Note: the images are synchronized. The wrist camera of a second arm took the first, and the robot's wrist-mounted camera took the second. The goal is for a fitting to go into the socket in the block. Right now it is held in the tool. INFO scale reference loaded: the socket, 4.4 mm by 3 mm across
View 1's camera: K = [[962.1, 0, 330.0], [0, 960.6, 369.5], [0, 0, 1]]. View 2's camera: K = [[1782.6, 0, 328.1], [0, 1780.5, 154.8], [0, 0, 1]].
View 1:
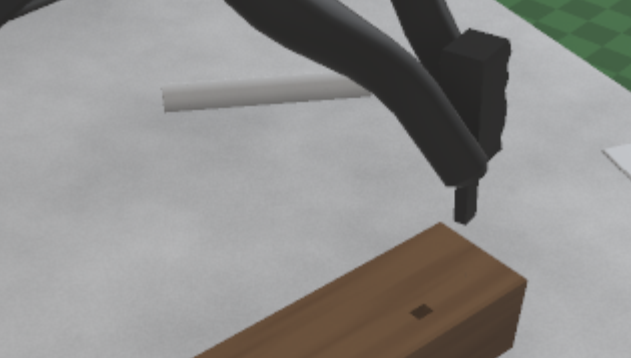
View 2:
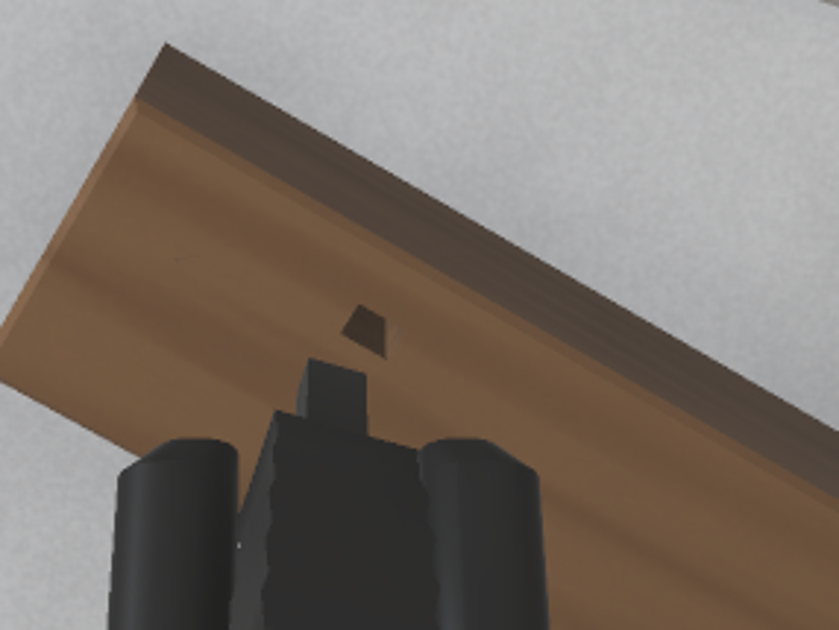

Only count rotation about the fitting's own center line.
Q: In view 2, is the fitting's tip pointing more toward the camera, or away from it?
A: Away
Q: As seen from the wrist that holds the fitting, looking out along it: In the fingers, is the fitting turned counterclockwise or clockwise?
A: Clockwise
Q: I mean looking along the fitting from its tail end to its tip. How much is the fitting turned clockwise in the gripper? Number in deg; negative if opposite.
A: +17.3
